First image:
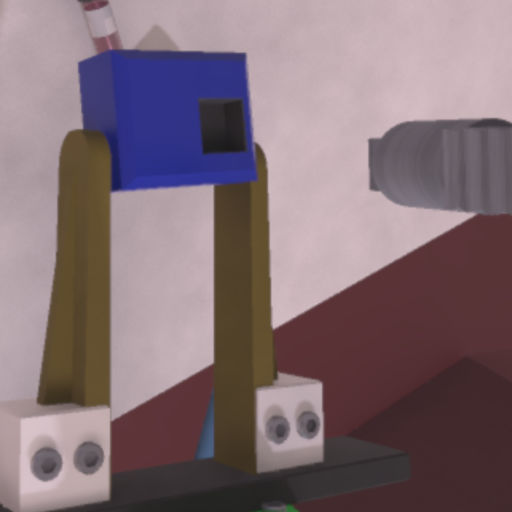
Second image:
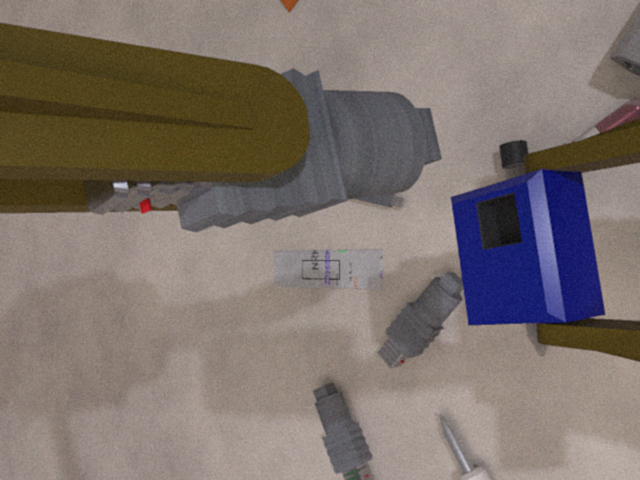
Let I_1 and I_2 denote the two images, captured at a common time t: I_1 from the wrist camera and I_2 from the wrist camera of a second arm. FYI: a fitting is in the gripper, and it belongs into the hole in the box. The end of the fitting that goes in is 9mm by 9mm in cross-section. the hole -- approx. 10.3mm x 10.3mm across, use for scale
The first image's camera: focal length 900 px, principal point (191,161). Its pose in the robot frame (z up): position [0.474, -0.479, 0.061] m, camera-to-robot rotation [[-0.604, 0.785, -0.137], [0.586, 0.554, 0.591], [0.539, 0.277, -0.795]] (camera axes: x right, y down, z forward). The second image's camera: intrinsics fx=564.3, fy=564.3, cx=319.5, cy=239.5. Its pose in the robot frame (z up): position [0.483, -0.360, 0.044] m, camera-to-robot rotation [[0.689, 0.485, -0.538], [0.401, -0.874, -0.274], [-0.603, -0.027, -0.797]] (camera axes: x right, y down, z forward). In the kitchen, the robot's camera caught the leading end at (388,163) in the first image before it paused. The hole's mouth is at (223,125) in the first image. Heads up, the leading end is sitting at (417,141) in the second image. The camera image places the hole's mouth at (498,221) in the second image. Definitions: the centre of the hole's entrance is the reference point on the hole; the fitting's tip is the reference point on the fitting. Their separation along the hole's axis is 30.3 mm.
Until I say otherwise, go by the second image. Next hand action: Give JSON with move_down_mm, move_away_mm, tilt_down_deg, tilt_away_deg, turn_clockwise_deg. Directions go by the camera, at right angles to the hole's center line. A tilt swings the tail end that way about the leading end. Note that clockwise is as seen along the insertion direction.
{"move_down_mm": 15.2, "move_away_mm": 6.8, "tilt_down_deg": -6, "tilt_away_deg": 7, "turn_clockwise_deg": 0}
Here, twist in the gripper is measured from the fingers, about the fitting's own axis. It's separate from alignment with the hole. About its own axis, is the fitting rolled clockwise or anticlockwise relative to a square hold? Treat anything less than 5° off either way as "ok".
ok
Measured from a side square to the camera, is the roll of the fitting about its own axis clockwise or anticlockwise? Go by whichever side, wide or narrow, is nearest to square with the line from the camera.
Anticlockwise
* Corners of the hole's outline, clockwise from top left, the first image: (199,99), (242,99), (246,150), (203,153)
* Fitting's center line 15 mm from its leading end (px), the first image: (448,165)
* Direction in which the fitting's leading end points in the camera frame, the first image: [-0.44, -0.02, 0.90]
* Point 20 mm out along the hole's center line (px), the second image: (430,223)
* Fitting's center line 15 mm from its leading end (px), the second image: (355,144)
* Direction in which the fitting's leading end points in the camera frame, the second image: [0.77, -0.14, 0.62]
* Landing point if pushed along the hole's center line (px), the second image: (529,150)
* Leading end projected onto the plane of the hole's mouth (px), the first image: (280,175)
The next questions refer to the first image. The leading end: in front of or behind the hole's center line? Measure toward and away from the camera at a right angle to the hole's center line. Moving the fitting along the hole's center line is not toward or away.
Behind
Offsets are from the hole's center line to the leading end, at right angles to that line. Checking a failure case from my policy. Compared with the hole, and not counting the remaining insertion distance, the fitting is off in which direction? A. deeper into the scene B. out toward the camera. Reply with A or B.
A
